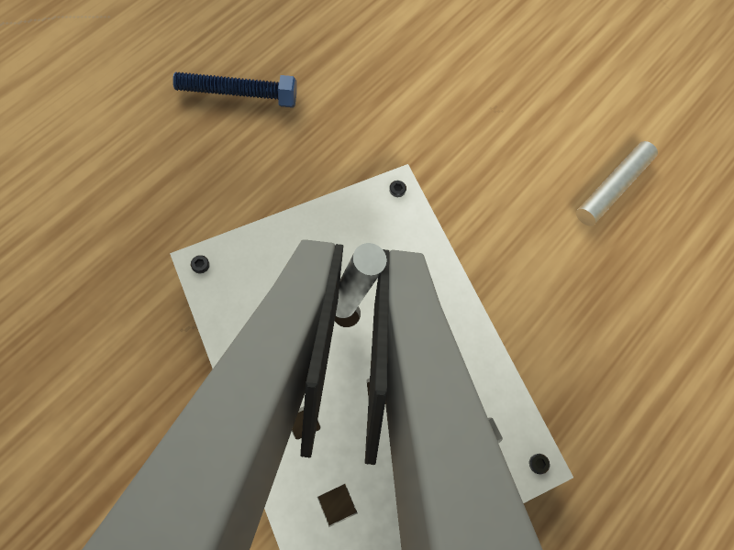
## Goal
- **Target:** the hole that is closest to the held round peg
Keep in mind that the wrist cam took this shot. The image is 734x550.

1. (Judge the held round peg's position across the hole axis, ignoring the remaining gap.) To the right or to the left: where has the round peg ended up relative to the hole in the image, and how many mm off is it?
To the left, 1 mm
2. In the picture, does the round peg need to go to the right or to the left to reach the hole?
It needs to go to the right.
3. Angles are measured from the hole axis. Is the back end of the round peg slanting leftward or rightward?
It slants rightward.
